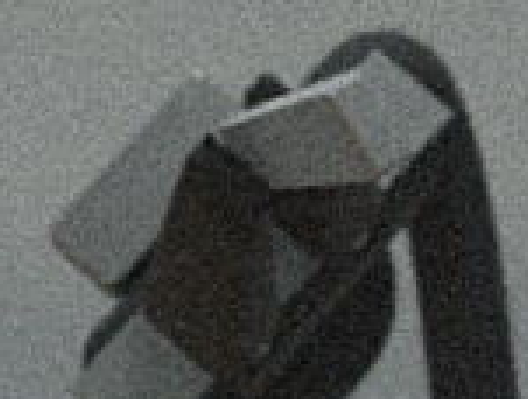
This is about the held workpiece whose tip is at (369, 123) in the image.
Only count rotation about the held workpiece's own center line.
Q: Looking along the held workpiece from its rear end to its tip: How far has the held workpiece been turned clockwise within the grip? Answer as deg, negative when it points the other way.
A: -15

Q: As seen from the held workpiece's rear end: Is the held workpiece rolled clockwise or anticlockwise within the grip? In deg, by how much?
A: 15 degrees anticlockwise

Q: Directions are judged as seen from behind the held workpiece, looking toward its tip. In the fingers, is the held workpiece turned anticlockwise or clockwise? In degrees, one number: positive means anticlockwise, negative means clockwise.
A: +15

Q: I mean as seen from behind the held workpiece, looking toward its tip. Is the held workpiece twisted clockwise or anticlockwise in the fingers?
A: Anticlockwise
